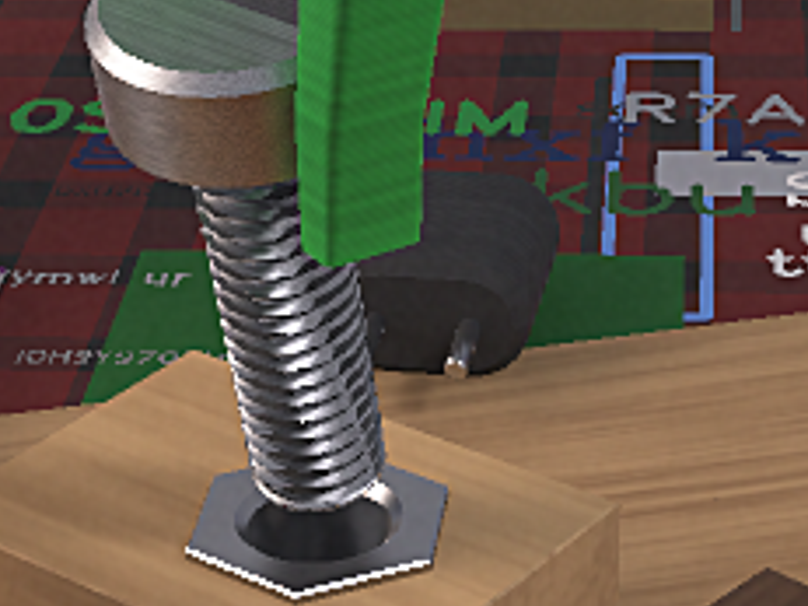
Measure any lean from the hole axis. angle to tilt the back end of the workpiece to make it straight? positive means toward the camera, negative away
-12°
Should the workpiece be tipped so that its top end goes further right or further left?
right
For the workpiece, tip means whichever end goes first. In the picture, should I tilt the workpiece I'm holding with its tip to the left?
Yes
